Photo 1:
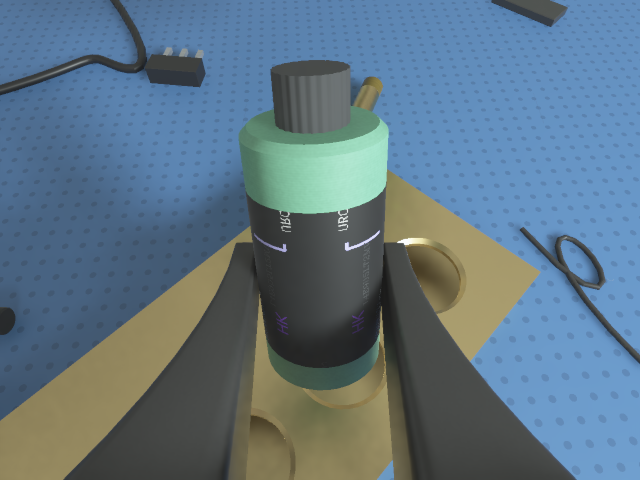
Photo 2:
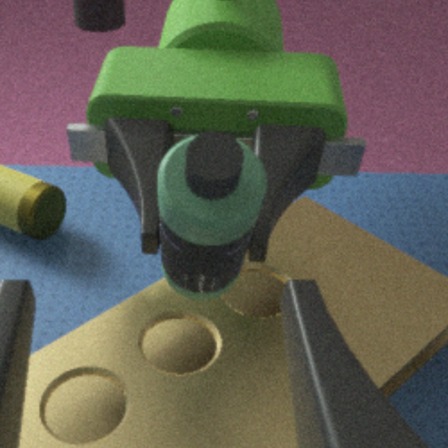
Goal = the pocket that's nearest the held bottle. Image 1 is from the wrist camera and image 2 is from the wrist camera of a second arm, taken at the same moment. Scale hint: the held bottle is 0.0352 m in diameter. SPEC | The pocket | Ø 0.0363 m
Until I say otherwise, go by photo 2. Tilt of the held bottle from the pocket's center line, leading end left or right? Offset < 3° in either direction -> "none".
none
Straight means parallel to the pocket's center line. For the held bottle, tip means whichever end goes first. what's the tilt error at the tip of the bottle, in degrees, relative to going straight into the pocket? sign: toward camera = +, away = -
-25.0°
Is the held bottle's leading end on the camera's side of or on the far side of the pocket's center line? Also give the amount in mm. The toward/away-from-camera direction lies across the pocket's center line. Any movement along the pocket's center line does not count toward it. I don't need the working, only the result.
11 mm to the far side
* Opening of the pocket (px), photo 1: (341, 358)
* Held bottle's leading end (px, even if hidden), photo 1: (323, 350)
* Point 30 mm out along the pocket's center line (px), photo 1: (345, 330)
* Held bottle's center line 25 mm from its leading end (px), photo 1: (320, 288)
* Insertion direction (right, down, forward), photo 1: [0.00, 0.55, 0.84]
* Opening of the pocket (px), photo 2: (179, 341)
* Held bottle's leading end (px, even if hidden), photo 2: (200, 264)
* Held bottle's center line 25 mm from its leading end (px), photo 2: (203, 240)
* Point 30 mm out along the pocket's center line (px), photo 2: (180, 298)
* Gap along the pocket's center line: 41 mm
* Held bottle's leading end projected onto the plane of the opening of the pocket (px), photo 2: (197, 325)
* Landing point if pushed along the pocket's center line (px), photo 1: (322, 385)
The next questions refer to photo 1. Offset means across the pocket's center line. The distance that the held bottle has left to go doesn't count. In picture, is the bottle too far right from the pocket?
No
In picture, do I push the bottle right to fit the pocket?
Yes
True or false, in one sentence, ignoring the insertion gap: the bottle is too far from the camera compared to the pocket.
False, it is not too far from the camera.
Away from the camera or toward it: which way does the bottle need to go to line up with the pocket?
away
